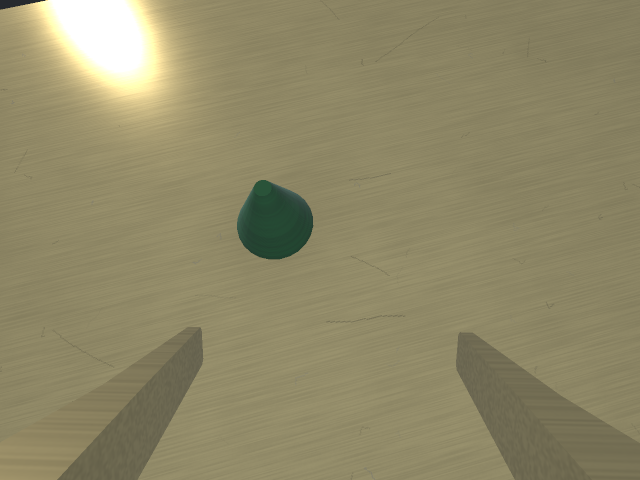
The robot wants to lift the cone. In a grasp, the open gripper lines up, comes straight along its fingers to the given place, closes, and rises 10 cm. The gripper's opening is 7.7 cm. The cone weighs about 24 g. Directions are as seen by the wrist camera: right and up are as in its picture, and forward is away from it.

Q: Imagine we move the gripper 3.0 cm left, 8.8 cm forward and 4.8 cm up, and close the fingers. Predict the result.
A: It's held firmly, and lifts cleanly.

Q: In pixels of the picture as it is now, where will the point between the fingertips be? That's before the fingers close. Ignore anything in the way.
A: (268, 210)

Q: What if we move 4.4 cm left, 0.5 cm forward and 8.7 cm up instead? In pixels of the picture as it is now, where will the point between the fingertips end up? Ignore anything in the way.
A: (189, 67)

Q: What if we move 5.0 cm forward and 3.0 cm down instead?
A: (326, 384)

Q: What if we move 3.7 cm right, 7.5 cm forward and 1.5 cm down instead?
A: (400, 335)

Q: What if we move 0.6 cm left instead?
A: (309, 346)
